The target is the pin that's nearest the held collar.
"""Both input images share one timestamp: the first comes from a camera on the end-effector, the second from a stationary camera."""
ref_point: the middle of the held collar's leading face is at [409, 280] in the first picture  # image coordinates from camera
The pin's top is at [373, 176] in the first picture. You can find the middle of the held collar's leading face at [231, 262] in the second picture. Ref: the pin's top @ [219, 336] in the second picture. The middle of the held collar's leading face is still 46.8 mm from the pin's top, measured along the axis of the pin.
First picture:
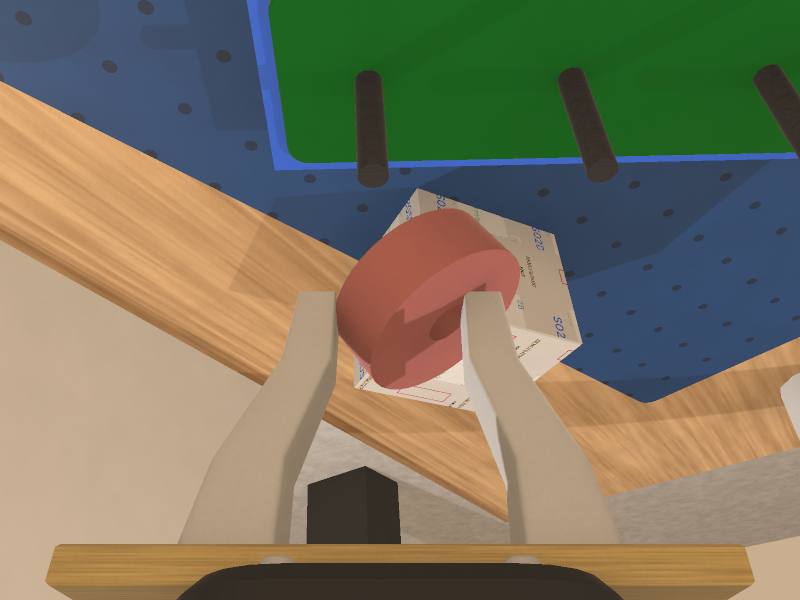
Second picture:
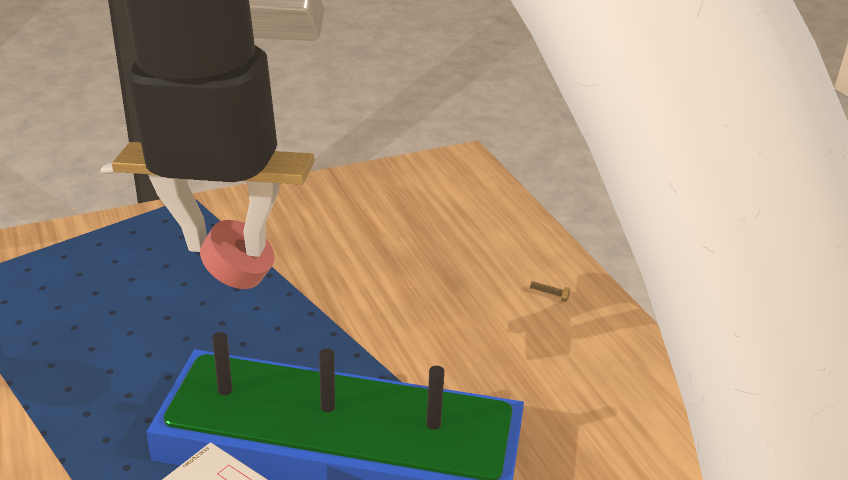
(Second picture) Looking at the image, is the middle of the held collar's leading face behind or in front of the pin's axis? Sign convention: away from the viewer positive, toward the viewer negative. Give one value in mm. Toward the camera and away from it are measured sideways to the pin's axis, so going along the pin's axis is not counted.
8.7
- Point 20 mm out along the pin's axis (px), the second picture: [217, 310]
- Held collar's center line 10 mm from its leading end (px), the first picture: [436, 310]
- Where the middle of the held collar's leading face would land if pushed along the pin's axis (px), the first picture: [397, 141]
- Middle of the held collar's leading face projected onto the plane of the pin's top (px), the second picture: [237, 325]

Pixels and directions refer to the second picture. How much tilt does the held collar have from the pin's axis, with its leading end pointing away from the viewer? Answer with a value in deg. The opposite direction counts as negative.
12

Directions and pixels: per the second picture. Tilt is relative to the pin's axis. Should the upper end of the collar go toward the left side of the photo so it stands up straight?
Yes
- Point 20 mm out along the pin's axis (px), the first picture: [375, 229]

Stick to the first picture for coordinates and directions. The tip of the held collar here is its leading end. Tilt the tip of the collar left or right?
Right

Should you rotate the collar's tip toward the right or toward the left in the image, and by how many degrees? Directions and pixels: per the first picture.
Toward the right, 31°
